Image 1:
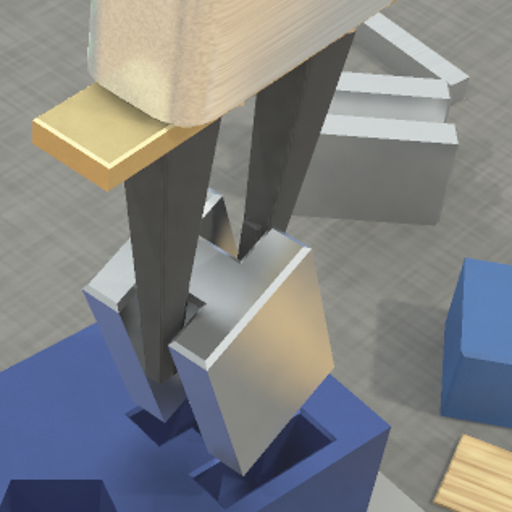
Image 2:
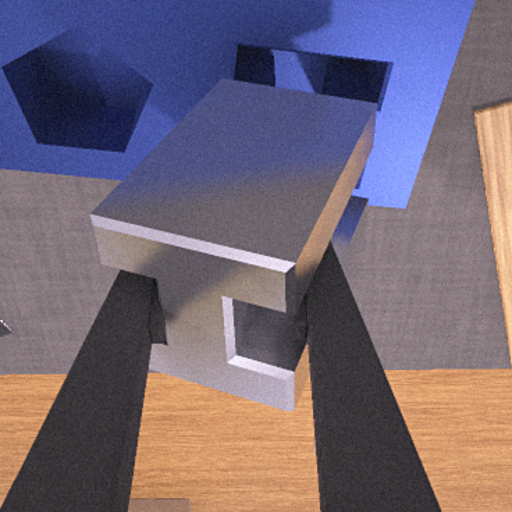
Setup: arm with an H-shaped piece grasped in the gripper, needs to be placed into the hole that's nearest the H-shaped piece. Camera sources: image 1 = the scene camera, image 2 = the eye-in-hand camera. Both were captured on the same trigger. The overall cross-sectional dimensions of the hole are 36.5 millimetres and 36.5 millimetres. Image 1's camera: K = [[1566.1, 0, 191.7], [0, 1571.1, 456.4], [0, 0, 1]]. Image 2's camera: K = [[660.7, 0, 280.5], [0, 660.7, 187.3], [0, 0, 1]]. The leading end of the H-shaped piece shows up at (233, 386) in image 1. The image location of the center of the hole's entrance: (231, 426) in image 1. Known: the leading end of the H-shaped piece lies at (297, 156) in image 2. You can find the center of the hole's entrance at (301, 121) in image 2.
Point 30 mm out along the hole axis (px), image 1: (245, 342)
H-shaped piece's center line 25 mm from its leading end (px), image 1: (217, 335)
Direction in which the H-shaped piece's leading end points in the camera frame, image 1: [0.17, 0.42, 0.89]
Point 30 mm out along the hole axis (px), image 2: (309, 194)
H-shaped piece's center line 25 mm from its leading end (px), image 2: (258, 218)
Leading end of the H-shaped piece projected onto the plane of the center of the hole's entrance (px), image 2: (294, 120)
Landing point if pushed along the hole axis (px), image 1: (225, 429)
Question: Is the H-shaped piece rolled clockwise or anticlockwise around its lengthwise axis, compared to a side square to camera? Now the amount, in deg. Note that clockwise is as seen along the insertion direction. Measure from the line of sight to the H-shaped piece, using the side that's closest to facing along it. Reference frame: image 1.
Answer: 35° anticlockwise
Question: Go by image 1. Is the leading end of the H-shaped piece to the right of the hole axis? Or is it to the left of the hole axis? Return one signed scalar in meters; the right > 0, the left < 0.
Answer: -0.0012
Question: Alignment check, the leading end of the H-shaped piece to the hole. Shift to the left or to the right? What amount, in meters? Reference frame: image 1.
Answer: 0.0012 m right
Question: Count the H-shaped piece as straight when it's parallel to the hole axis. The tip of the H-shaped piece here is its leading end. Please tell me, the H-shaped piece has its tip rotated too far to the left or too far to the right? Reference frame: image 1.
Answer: Too far to the right.
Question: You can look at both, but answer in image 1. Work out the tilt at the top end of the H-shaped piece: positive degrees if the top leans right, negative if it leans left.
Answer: -13°
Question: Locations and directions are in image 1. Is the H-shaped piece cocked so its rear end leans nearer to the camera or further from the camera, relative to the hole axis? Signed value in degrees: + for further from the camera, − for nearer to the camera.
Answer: -18
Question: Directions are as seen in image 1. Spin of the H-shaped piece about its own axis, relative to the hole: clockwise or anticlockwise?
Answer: Anticlockwise
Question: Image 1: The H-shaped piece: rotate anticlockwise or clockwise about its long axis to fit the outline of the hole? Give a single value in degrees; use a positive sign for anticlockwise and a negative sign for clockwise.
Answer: -9
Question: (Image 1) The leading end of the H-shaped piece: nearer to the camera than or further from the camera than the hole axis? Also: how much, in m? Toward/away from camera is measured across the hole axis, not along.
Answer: 0.0013 m nearer
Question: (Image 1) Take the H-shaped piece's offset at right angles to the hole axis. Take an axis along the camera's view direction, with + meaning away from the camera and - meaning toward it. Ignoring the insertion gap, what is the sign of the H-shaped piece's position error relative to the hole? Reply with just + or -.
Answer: -
